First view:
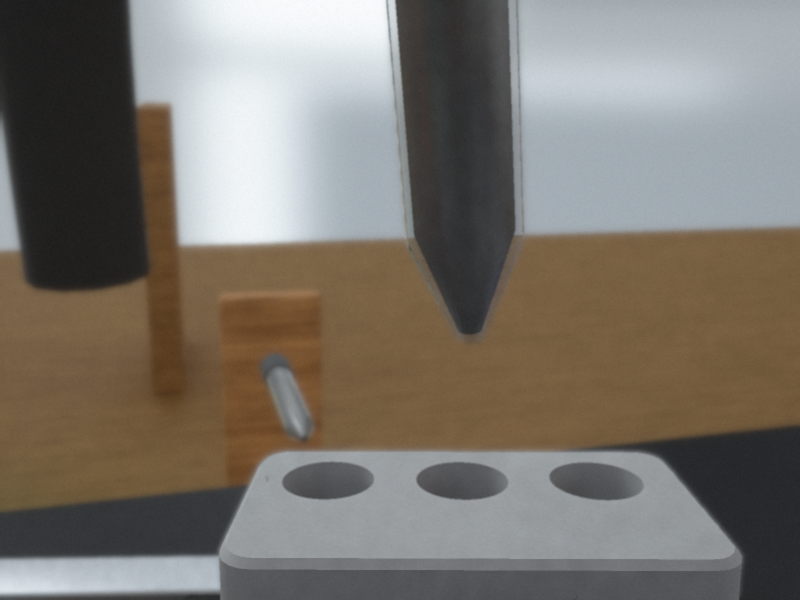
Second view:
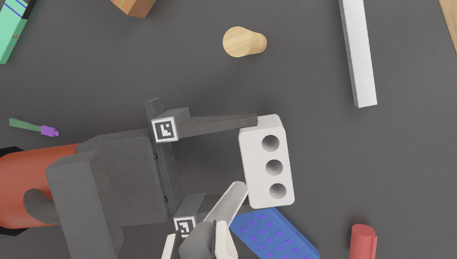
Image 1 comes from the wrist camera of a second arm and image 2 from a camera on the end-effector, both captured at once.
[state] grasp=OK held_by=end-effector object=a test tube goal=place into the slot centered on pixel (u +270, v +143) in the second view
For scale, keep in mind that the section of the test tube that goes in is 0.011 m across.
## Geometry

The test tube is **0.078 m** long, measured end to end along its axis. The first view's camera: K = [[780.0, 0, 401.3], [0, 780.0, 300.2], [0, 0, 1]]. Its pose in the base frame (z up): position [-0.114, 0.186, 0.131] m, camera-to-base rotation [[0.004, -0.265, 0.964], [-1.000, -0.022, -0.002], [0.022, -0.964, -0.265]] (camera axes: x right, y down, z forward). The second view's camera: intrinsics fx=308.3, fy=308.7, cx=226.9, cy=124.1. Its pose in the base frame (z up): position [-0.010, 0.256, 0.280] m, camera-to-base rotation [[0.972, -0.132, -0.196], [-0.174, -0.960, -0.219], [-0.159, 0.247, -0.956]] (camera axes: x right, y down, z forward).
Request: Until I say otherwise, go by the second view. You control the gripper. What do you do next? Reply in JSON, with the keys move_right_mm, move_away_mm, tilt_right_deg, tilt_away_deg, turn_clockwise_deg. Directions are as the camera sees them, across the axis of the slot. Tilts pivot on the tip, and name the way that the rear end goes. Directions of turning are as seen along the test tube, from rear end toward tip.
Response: {"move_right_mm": 18.6, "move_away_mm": -18.4, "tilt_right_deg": 11, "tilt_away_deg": 4, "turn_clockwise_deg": 0}
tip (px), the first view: (470, 337)
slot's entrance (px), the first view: (328, 479)
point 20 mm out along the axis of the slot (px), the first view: (325, 327)
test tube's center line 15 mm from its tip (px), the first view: (461, 185)
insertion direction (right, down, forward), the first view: [0.00, 0.98, 0.18]
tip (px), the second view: (242, 184)
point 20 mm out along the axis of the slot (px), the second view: (272, 152)
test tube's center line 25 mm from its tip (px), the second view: (231, 200)
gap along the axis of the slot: 24 mm
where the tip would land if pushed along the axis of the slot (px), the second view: (243, 170)
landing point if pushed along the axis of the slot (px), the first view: (466, 562)
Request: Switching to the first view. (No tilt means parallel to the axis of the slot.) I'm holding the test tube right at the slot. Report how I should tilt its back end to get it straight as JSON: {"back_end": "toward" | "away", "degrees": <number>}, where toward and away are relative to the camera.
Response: {"back_end": "away", "degrees": 11}
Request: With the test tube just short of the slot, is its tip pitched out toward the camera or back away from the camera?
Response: Back away from the camera
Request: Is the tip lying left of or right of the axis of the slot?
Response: right
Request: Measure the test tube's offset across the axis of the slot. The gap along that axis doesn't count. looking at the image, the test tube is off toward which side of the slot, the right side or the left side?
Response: the right side
